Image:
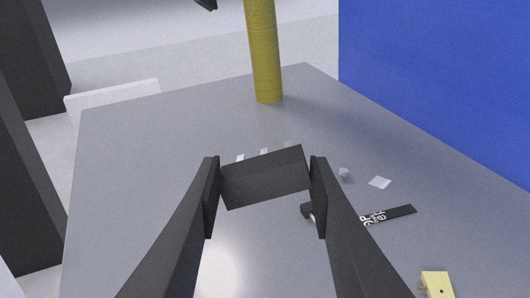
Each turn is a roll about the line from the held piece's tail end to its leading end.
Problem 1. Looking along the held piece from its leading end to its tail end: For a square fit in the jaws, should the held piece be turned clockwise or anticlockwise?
Anticlockwise
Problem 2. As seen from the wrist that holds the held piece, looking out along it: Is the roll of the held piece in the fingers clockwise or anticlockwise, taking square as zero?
Anticlockwise
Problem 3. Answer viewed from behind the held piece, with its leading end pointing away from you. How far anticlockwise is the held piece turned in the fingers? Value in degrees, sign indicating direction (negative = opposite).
+17
